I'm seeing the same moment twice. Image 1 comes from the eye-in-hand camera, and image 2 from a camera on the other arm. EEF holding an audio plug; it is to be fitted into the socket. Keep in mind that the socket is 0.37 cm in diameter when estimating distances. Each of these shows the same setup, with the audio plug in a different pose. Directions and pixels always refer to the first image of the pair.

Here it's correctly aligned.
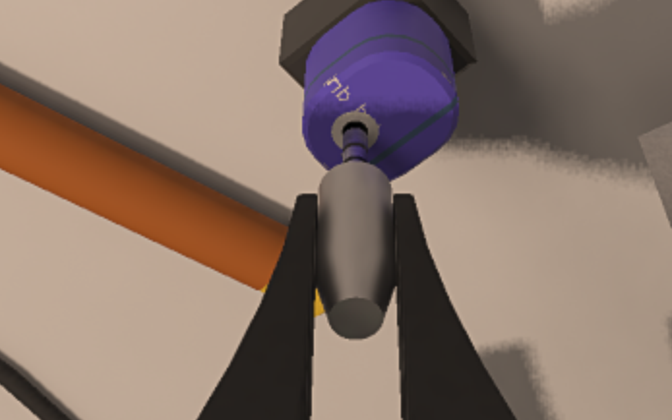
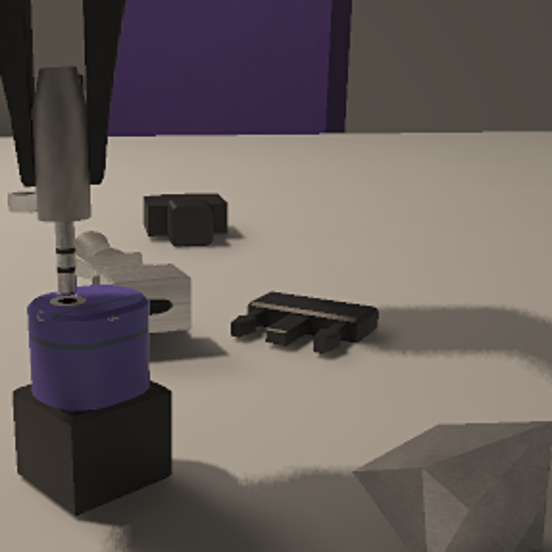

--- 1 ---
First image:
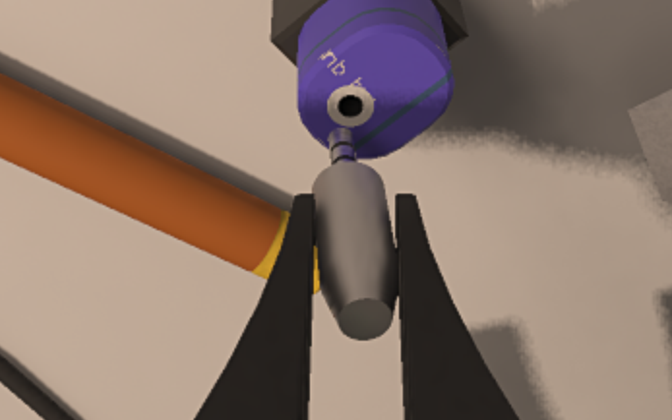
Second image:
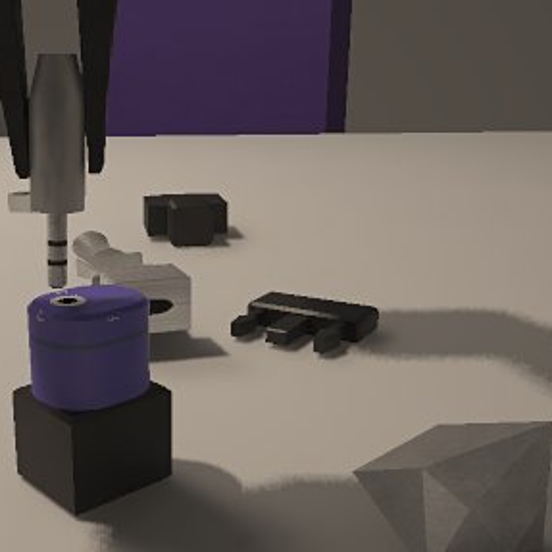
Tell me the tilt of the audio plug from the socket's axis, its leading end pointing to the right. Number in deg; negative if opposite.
-2.6
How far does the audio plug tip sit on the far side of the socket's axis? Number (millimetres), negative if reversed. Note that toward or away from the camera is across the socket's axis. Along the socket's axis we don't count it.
2.7
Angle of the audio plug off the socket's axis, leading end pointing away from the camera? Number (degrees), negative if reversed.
-0.4
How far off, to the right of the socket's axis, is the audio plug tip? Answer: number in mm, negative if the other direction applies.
-1.6

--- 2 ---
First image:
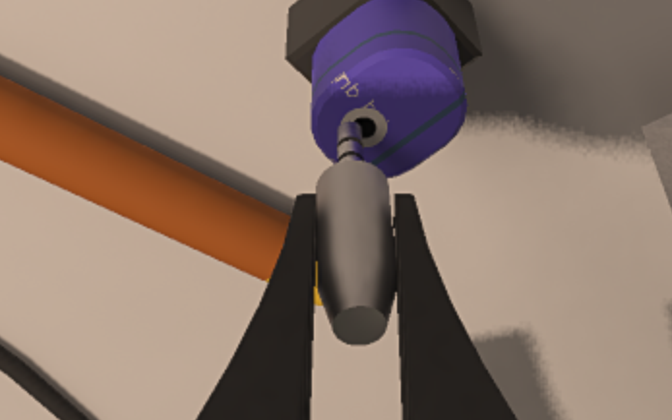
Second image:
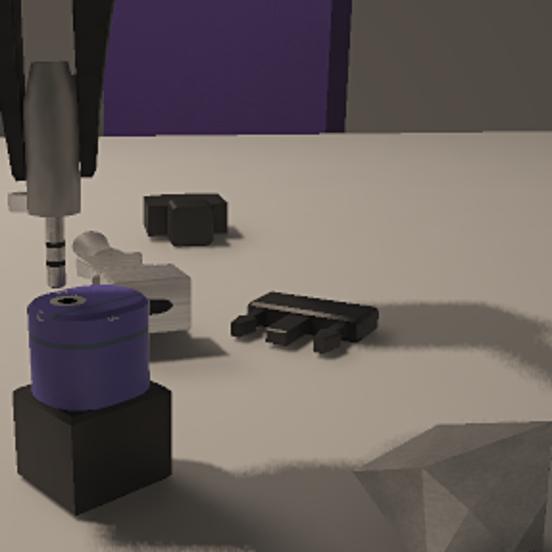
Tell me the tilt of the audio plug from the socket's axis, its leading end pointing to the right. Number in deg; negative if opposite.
-1.0
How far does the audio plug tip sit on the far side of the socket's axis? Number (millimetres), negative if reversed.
-1.3
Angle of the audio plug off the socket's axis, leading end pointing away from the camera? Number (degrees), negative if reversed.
-2.0
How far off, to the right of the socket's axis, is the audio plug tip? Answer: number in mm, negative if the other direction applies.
-2.0
